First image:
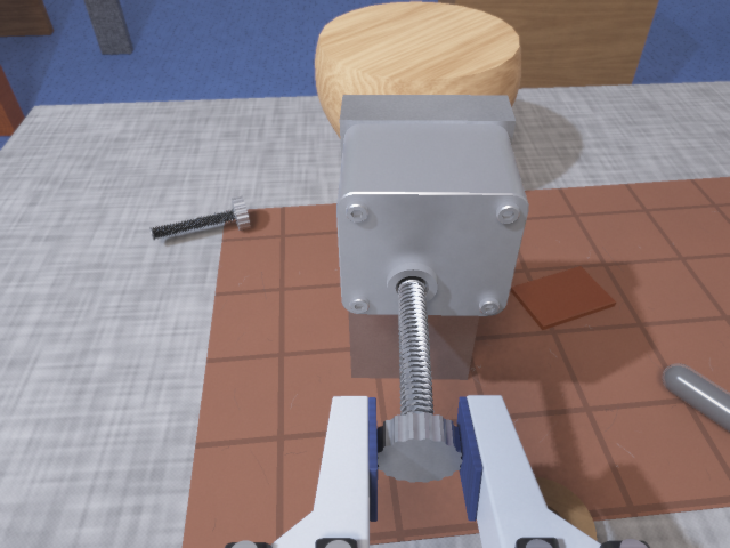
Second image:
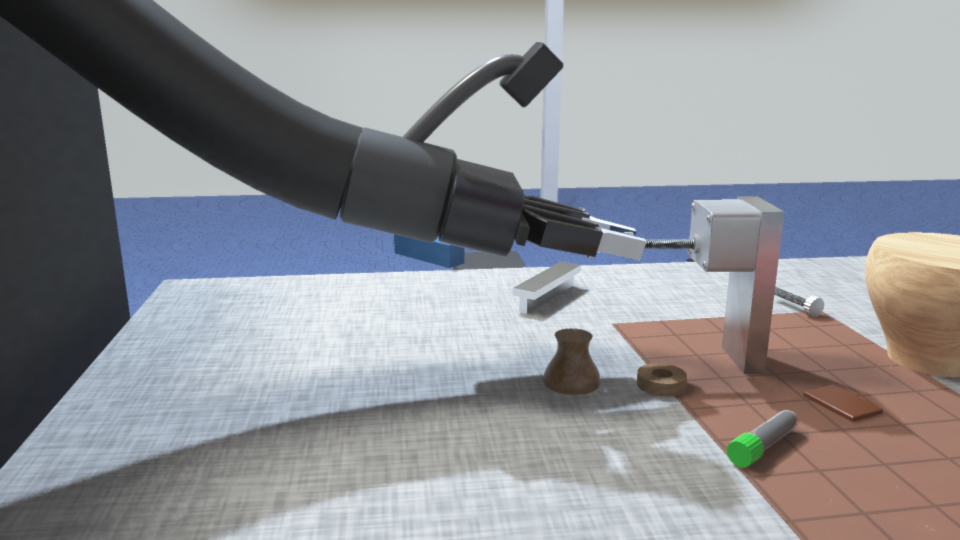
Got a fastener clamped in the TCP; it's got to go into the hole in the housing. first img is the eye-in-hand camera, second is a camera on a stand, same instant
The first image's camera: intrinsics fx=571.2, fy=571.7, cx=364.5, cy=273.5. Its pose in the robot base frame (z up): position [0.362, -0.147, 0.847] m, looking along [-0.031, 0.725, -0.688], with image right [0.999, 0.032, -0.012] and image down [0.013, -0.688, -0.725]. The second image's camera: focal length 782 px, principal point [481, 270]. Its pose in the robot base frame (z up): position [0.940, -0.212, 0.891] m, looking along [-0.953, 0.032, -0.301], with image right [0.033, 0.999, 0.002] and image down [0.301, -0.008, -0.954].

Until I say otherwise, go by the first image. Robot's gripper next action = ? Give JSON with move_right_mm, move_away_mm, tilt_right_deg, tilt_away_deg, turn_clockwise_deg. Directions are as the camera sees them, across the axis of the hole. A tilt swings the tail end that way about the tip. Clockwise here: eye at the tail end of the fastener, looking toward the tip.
{"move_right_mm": 0.0, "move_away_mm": 0.0, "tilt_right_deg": 0, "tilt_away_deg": 0, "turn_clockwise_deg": 0}
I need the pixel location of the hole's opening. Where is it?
[412, 288]
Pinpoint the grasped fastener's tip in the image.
[412, 288]
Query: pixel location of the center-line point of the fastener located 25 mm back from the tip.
[414, 358]
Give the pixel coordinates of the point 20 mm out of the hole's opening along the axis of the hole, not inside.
[414, 342]
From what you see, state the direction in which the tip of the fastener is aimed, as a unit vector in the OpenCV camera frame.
[0.03, -0.69, 0.73]
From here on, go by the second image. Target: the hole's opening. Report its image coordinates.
[693, 244]
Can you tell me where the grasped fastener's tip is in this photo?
[693, 244]
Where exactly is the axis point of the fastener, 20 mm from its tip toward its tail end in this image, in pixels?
[667, 244]
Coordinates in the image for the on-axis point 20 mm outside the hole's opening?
[667, 244]
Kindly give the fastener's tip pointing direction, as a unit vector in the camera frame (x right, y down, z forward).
[1.00, -0.01, 0.03]
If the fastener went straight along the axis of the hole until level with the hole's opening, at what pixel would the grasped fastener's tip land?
[693, 244]
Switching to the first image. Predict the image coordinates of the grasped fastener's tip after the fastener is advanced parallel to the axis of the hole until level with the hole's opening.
[412, 288]
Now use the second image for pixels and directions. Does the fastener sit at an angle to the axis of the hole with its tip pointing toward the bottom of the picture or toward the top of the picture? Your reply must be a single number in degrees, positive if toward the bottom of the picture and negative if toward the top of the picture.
0.1
